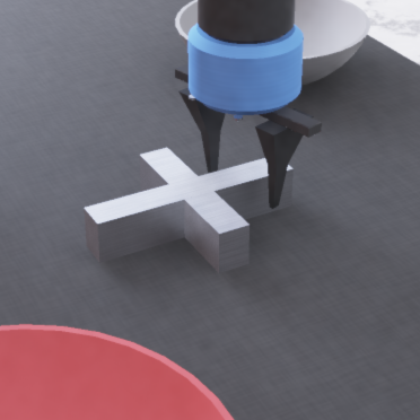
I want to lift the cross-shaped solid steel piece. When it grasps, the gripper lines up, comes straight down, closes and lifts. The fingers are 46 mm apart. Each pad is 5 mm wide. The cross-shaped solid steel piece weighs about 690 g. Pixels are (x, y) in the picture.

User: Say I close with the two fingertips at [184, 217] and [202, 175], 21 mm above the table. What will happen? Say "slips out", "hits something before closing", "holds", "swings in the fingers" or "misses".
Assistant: holds
